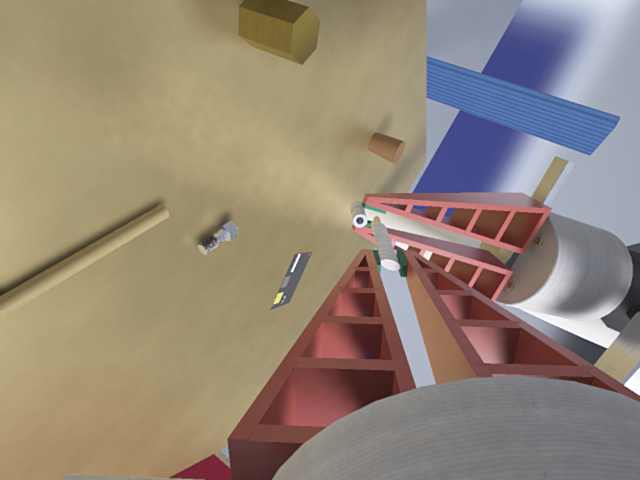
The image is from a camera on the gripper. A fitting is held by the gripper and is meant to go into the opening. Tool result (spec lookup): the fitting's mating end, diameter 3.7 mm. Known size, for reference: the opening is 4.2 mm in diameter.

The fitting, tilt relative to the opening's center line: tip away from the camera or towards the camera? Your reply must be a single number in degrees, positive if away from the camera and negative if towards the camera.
3
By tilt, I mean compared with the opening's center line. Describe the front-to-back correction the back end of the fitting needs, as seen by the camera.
Leaning away from the camera
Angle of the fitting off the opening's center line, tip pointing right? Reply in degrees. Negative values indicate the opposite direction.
1
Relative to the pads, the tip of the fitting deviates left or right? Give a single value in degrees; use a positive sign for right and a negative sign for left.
0
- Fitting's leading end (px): [376, 219]
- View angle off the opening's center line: 21°
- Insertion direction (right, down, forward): [0.01, -0.40, 0.92]
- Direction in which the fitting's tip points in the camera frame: [0.04, -0.36, 0.93]
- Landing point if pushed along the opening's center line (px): [375, 216]
